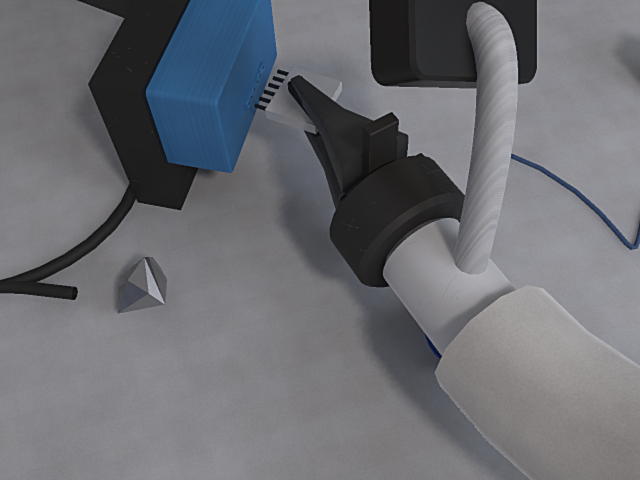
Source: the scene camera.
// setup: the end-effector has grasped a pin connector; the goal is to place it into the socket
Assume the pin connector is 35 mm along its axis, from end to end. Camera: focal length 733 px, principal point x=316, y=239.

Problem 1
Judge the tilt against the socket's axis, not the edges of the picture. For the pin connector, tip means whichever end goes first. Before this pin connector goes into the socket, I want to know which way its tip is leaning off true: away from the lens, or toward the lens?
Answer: Away from the lens
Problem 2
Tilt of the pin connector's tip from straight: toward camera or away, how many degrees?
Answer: Away, 8°
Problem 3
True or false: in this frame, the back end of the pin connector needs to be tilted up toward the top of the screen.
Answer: True
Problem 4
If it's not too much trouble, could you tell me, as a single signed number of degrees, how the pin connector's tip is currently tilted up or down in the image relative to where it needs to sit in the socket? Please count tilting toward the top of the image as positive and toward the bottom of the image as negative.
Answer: +8°
